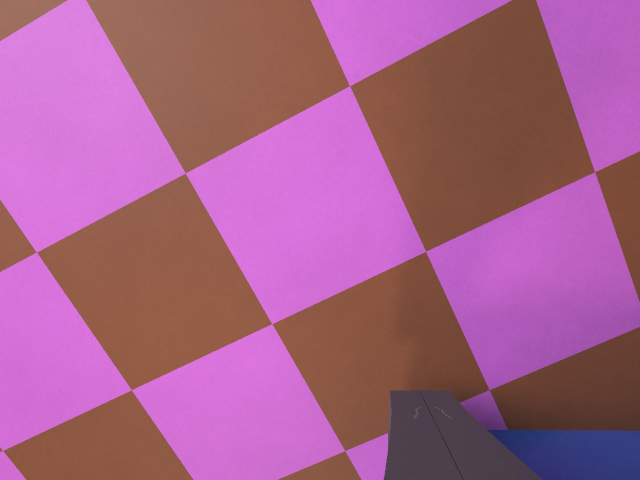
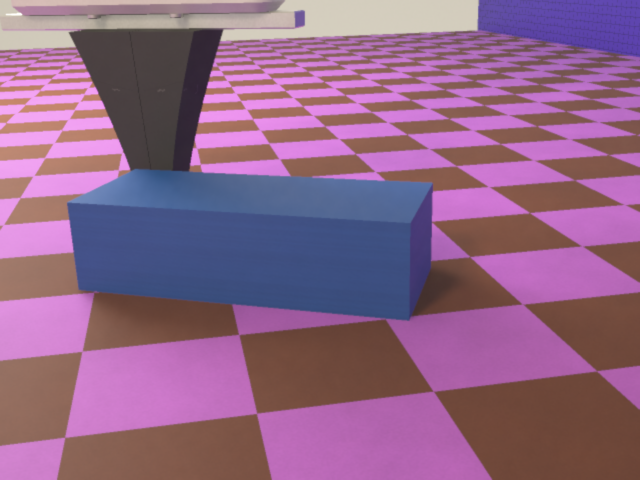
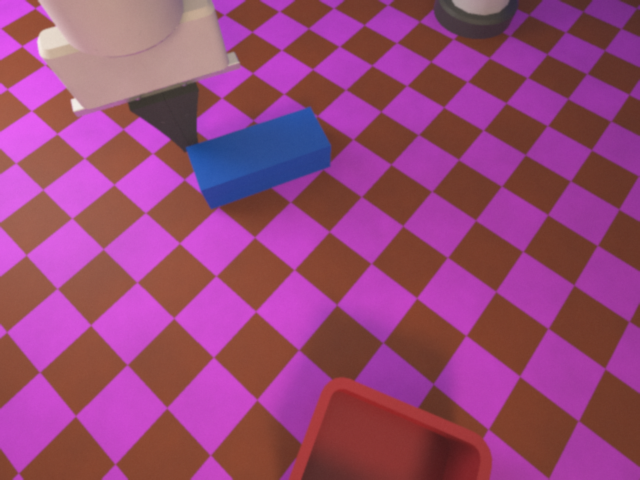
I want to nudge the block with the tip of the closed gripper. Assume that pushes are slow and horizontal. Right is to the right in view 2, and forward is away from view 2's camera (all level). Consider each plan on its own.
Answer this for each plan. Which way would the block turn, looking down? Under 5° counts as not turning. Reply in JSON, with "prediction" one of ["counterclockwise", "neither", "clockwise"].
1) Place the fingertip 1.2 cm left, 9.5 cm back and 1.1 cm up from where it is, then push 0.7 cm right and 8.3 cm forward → {"prediction": "clockwise"}
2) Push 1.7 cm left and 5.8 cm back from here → {"prediction": "counterclockwise"}
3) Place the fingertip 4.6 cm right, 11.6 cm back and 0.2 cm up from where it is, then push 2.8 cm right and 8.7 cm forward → {"prediction": "counterclockwise"}
